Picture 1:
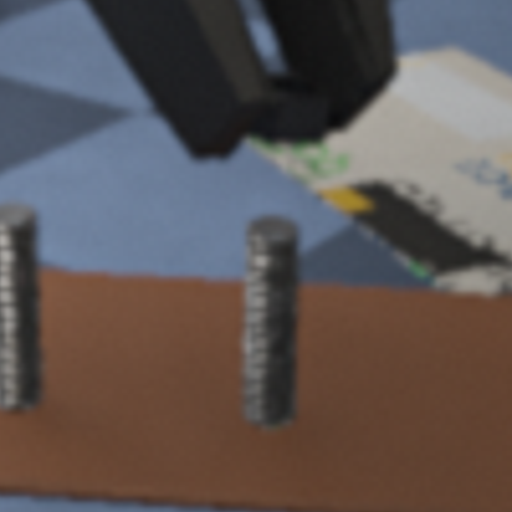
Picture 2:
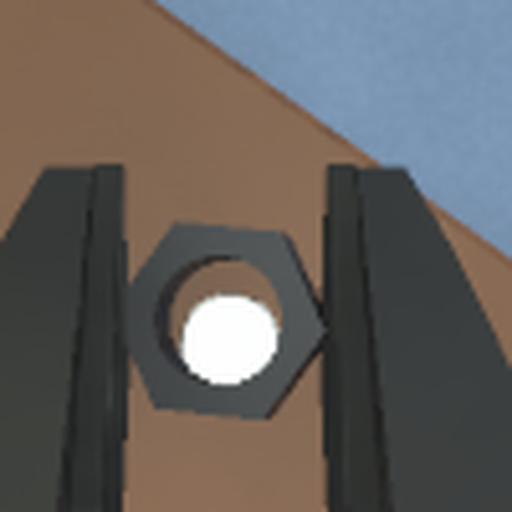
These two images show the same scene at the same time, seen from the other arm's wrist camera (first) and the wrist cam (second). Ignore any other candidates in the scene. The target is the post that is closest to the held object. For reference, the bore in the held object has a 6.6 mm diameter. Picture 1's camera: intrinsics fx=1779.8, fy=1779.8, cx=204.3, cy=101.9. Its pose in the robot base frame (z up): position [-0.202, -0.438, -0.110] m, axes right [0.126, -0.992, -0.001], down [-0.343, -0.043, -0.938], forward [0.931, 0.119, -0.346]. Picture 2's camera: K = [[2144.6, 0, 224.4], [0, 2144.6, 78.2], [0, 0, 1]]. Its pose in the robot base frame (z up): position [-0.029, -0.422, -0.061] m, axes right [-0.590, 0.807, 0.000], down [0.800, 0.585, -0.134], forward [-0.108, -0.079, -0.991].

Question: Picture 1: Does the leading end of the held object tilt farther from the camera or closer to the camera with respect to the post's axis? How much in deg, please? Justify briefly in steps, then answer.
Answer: Leading end at [278, 132]
10 mm back along its center line: [291, 38]
If it were straight, that would be at [280, 40]
The difference has a component of 2.3 px farther from the camera
At about 3.08 px/mm, that's 2.3 / 3.08 = 0.7 mm
Its top leans asin(0.7 / 10) = 4° that way, so its leading end points closer to the camera
Answer: closer, 4°
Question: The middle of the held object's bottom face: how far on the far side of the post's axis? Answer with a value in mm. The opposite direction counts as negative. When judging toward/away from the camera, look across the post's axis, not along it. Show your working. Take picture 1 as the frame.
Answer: Leading end at [278, 132], post at [272, 225]
Gap along the axis ≈ 11.0 mm
Pushed straight on, it lands at [277, 229]
Its miss has a component of 3.5 px closer to the camera
Scale that way ≈ 3.9 px/mm
Offset = 3.5 / 3.9 = 0.9 mm
Answer: -0.9
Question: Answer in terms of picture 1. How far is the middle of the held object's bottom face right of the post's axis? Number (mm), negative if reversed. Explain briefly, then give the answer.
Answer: Leading end at [278, 132], post at [272, 225]
Gap along the axis ≈ 11.0 mm
Pushed straight on, it lands at [277, 229]
Its miss has a component of 5.0 px right
Scale that way ≈ 9.48 px/mm
Offset = 5.0 / 9.48 = 0.5 mm
Answer: 0.5
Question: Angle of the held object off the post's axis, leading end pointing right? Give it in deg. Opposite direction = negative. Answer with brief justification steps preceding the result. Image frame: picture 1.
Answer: Leading end at [278, 132]
10 mm back along its center line: [291, 38]
If it were straight, that would be at [280, 40]
The difference has a component of 11.4 px right
At about 9.87 px/mm, that's 11.4 / 9.87 = 1.2 mm
Its top leans asin(1.2 / 10) = 7° that way, so its leading end points left
Answer: -7
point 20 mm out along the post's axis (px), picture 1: [275, 46]
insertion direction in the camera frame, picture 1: [0.00, 0.94, 0.35]
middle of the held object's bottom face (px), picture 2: [231, 321]
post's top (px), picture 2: [230, 343]
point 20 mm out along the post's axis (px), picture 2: [231, 339]
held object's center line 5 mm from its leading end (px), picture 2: [217, 320]
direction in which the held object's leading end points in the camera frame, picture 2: [0.14, 0.13, 0.98]
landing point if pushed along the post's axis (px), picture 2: [230, 325]
